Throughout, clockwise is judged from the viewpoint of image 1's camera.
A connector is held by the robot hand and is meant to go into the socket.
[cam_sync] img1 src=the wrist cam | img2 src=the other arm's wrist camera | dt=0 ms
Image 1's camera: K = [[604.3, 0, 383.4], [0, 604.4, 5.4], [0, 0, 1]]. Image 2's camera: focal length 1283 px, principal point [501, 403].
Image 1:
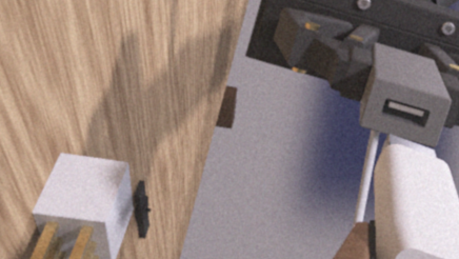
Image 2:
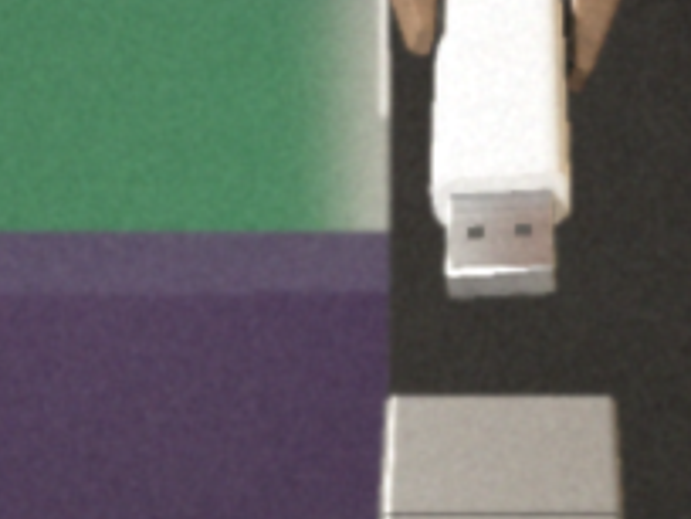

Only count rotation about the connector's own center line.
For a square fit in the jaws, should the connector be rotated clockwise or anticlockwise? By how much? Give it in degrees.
Anticlockwise, 22°

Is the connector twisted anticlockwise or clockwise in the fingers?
Clockwise
